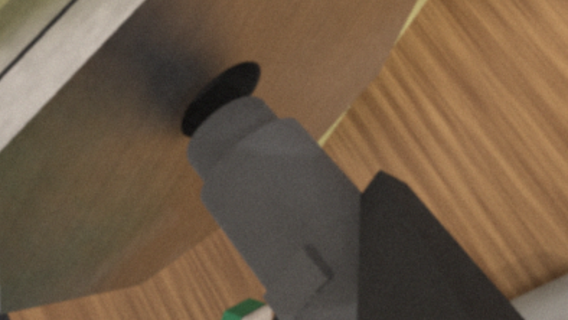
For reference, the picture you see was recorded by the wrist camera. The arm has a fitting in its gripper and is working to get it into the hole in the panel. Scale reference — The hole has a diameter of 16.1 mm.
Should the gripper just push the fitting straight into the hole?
Not yet. Swing the fitting's back end 3° right and 3° away from the camera, pivoting on its tip. Move the fitting 3 mm right and 2 mm toward the camera. Then slide it straight in.
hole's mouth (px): x=222, y=99
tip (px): x=225, y=128
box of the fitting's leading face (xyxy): [186, 96, 261, 160]
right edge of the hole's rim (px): x=257, y=67
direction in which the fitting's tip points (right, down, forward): [-0.66, -0.62, 0.42]
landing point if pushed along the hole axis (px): x=212, y=114
